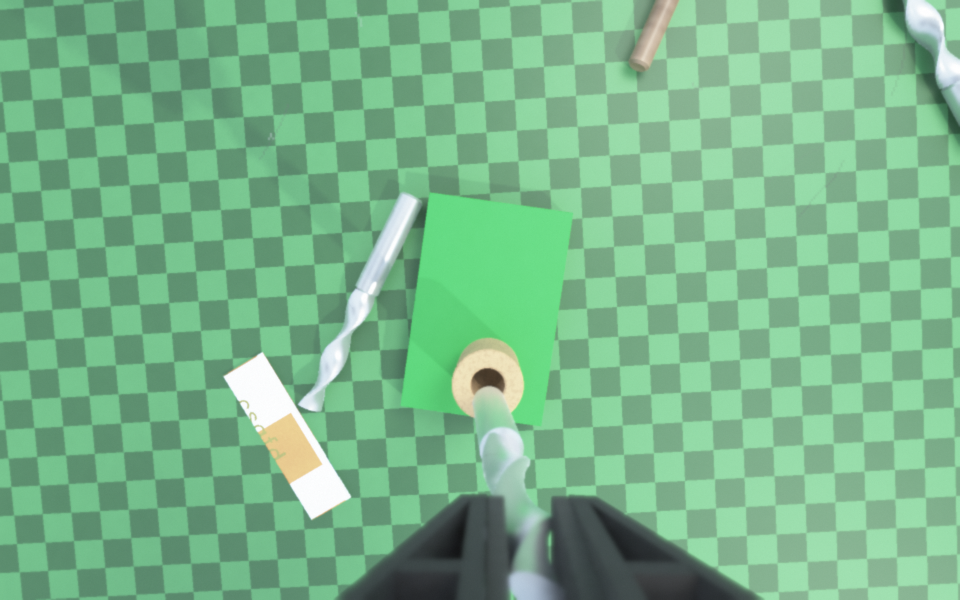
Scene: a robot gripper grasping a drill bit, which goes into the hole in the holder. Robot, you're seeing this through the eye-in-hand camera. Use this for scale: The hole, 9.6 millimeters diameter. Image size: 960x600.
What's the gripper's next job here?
Swing the drill bit's tail end 4 degrees left, pivoting on its leading end. Shift the drill bit 1.6 mm up in the image. Then slide it straight in.
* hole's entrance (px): (487, 385)
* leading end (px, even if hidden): (488, 401)
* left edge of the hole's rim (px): (470, 385)
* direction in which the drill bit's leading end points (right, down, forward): [-0.06, -0.05, 1.00]
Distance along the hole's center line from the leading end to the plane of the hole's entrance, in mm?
Hard to tell when looking along the axis: probably 8 to 24 mm. A look from the side would help.
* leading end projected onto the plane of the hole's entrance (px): (489, 391)
